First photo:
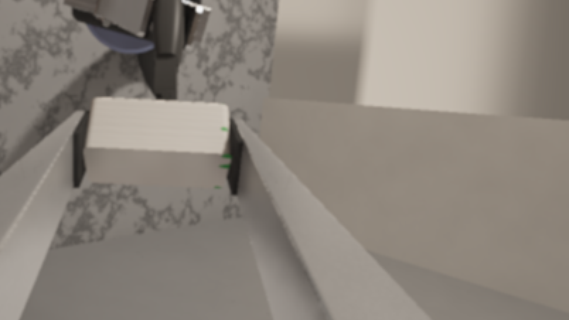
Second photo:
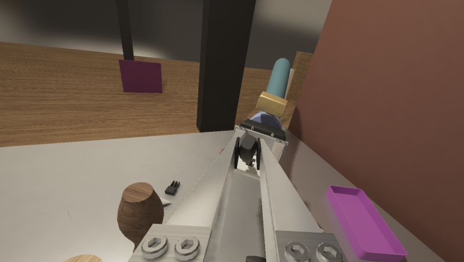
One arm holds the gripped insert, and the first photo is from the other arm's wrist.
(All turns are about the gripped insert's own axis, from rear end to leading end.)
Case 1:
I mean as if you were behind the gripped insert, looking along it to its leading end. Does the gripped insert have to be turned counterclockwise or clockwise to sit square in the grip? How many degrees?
counterclockwise, 23 deg
